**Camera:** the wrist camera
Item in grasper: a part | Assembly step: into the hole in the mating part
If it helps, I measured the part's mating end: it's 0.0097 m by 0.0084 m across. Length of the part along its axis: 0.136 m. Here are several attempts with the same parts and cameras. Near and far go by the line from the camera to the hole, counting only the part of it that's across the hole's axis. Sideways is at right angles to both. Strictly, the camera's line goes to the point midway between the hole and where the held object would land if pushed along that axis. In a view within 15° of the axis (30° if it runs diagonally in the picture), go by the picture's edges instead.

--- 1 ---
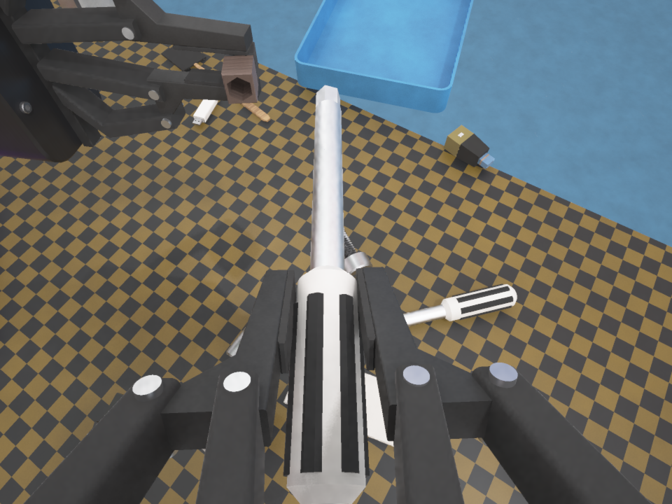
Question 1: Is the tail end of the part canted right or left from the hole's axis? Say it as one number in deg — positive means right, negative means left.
-3.7
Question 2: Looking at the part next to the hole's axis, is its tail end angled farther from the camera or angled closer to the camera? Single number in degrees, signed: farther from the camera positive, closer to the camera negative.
+1.2
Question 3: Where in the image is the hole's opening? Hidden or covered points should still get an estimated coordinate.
(239, 89)
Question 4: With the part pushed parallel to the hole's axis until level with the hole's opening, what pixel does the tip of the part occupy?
(328, 93)
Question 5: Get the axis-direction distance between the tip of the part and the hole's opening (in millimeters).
1

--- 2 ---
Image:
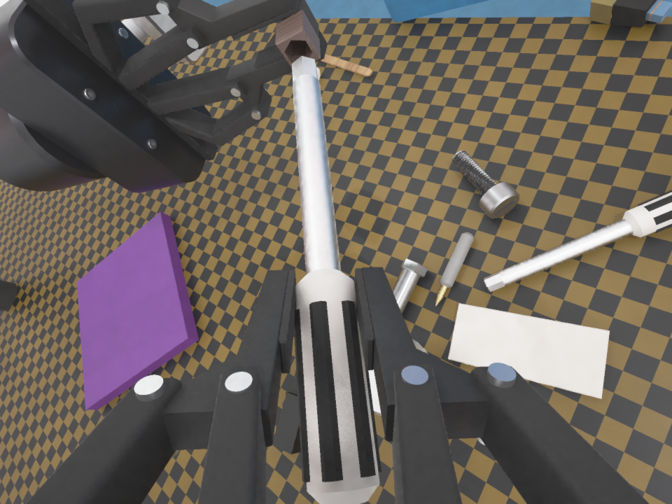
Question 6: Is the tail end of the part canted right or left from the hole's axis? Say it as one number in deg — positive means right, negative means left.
+2.8
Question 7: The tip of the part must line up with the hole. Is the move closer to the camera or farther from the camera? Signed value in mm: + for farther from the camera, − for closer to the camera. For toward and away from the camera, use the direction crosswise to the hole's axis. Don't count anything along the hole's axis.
-3
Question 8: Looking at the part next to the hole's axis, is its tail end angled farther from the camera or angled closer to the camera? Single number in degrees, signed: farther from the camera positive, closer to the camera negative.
+5.4
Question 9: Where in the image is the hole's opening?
(298, 52)
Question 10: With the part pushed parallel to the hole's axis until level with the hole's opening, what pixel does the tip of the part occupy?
(304, 60)
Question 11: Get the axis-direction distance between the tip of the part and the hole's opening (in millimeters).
3

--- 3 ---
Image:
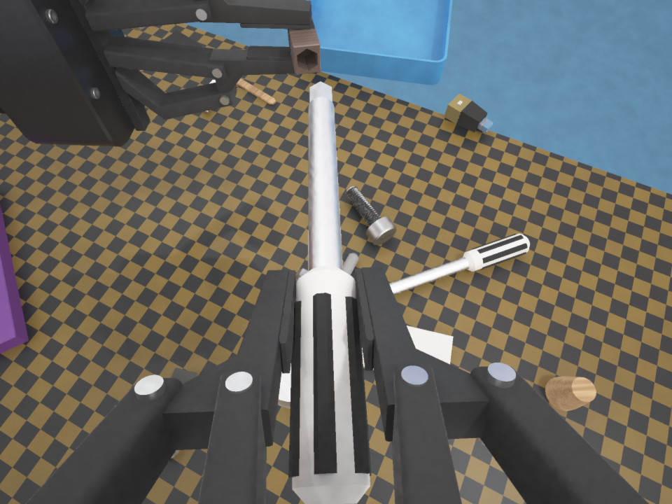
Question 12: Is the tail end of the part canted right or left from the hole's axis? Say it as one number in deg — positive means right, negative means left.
-8.6
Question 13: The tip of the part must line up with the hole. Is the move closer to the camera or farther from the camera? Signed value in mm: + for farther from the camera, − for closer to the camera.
+1
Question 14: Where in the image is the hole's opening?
(307, 60)
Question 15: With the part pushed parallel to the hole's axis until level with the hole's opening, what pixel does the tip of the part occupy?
(310, 56)
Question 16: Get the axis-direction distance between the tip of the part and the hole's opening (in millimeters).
25

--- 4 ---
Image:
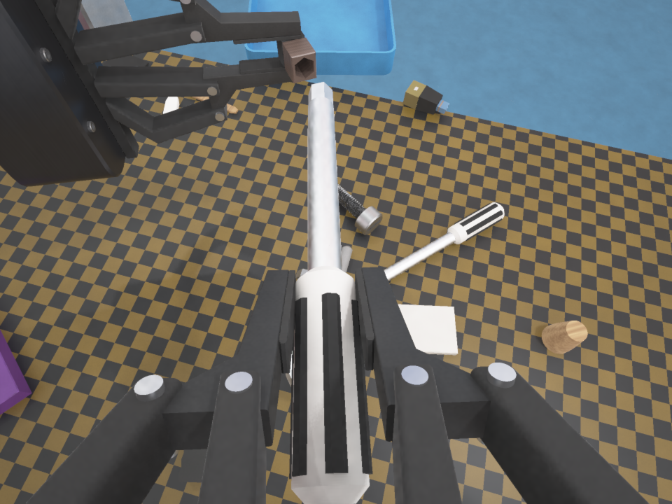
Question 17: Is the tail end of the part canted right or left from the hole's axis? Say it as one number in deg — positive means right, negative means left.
-18.1
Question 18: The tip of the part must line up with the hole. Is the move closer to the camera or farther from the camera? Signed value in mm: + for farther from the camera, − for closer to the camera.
+9
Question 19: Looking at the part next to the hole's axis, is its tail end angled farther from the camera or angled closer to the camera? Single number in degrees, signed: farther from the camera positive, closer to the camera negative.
-9.4
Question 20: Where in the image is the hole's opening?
(304, 68)
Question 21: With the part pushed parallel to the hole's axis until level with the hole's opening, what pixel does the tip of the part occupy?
(295, 52)
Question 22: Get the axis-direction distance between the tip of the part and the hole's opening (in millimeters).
30

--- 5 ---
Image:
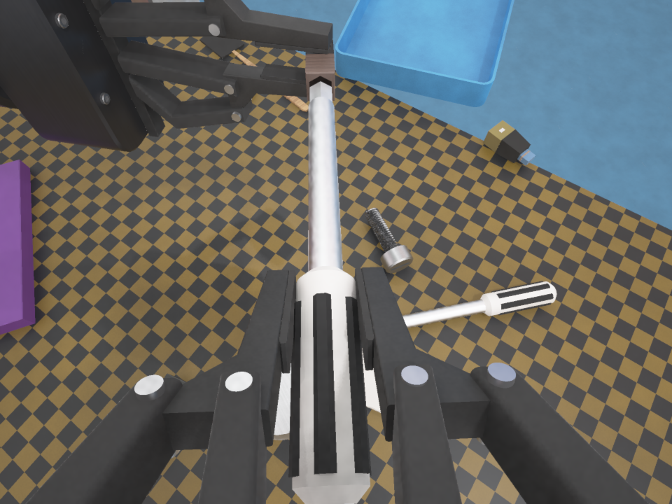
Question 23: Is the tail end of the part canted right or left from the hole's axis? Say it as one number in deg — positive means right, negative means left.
0.0
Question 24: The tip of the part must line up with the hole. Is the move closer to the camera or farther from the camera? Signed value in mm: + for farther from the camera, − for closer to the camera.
0
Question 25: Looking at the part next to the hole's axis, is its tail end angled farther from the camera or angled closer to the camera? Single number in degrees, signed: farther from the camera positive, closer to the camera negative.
0.0
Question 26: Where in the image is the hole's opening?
(320, 87)
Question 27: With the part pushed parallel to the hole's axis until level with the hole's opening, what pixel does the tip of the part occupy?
(320, 87)
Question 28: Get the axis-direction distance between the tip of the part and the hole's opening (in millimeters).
3

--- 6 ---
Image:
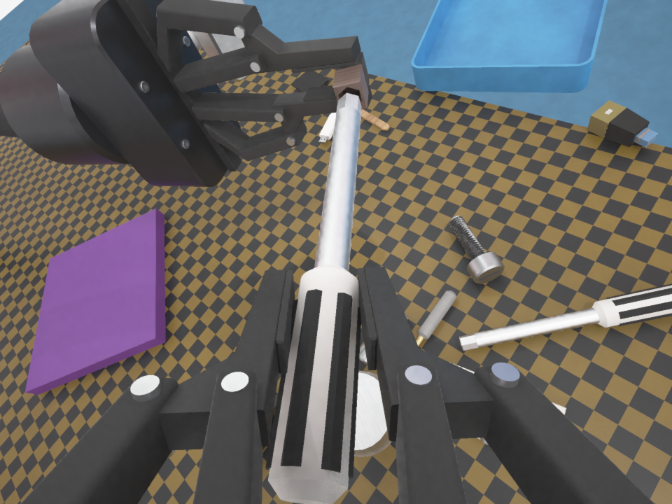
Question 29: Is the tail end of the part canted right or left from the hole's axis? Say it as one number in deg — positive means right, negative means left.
-0.1
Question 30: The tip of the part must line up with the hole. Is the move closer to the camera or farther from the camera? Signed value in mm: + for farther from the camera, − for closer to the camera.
0
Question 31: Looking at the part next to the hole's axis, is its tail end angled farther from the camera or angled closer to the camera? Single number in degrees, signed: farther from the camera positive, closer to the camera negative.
0.0
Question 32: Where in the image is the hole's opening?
(350, 98)
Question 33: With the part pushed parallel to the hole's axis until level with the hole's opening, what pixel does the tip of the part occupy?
(350, 97)
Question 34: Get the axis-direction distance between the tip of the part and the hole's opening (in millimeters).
3
